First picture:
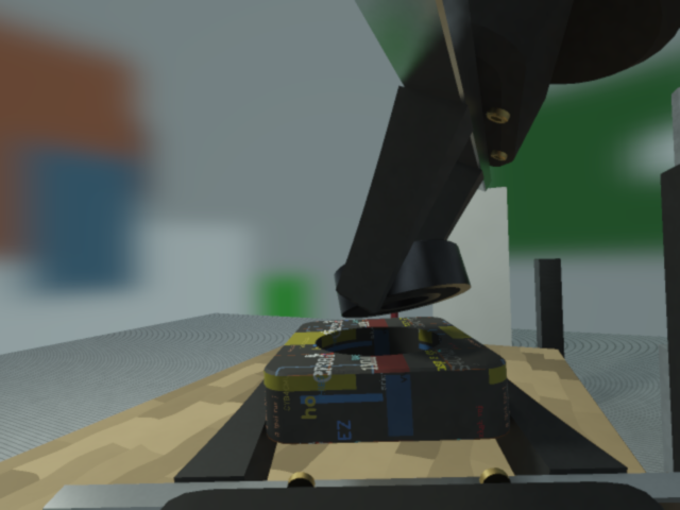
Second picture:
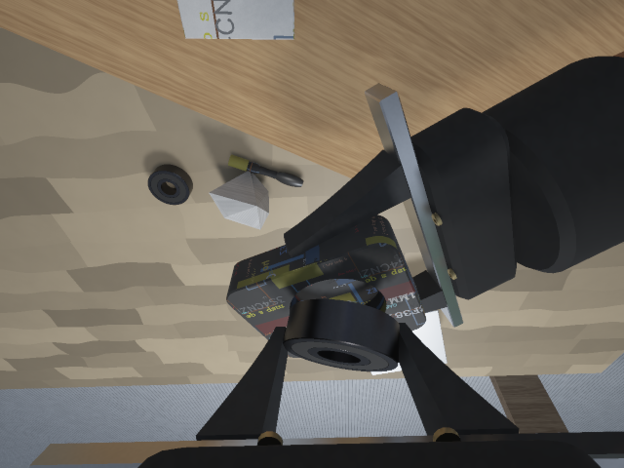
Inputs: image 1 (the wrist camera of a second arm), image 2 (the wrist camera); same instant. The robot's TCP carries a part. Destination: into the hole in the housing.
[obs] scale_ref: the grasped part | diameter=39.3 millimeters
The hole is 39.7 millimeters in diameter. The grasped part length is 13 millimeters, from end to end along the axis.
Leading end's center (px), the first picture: (404, 303)
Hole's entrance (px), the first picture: (377, 338)
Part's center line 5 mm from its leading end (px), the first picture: (400, 287)
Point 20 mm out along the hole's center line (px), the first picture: (374, 275)
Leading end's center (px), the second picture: (343, 321)
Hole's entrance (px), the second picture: (337, 310)
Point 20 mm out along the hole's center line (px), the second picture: (341, 356)
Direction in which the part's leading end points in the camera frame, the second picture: [0.18, -0.82, 0.54]
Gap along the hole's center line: 11.5 mm
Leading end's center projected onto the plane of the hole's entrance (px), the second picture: (341, 295)
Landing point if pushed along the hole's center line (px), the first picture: (406, 341)

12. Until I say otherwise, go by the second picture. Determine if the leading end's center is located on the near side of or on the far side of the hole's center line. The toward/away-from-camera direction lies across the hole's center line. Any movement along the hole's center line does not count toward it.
Near side

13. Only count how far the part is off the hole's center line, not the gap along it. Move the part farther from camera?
Yes

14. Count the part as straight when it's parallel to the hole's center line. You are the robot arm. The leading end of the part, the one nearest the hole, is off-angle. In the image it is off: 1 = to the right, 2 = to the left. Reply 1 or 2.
1

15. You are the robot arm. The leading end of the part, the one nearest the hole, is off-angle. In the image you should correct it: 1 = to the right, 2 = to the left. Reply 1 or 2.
2

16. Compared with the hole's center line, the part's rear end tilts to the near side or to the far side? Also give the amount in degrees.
Far side, 14°

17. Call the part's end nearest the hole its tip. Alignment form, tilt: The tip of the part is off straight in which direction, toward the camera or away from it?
The tip is off straight by 14° toward the camera.

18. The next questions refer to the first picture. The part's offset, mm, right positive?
9.0 mm

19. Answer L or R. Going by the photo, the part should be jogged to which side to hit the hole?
L
